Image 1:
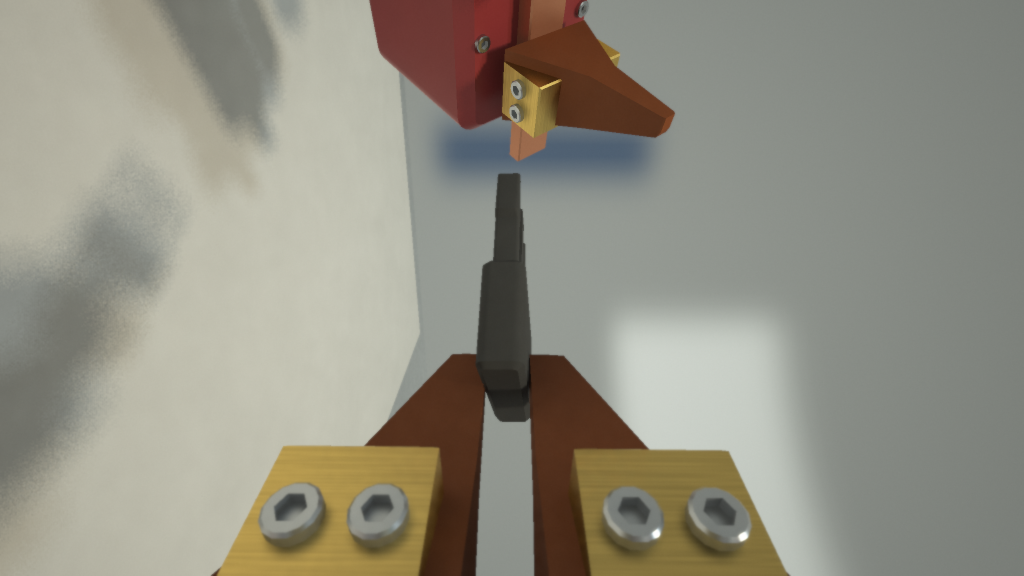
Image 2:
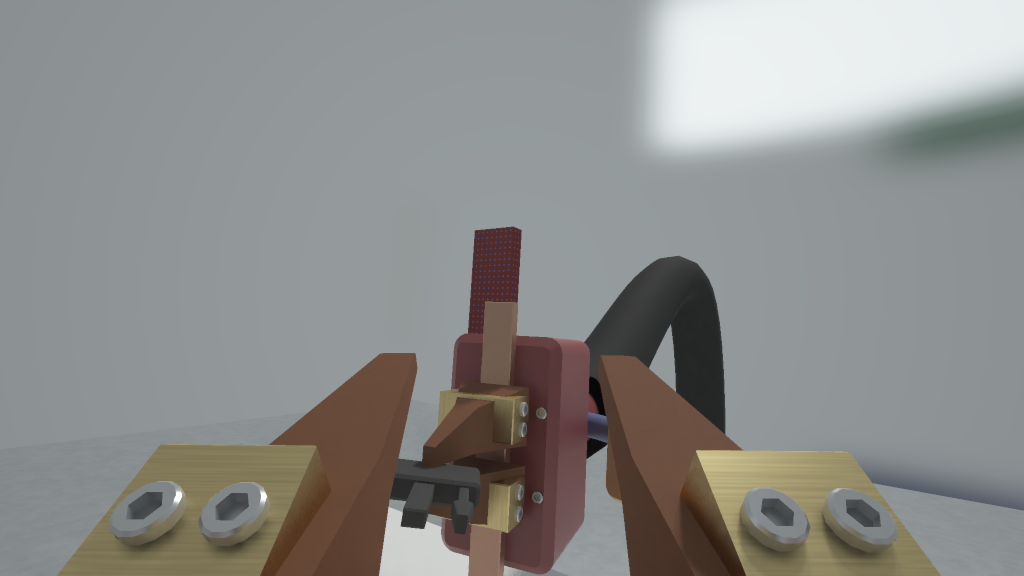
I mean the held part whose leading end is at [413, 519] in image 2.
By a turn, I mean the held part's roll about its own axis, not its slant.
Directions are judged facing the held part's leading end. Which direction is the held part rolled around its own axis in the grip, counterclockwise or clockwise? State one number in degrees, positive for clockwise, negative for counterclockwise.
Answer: 5
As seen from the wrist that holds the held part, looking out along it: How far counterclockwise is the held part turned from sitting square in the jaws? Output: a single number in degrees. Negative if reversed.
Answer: 5
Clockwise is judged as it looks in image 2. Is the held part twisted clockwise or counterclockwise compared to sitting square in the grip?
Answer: clockwise
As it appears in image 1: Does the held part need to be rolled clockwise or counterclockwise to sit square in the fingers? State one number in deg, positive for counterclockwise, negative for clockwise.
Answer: -5
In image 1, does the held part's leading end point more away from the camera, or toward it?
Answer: away
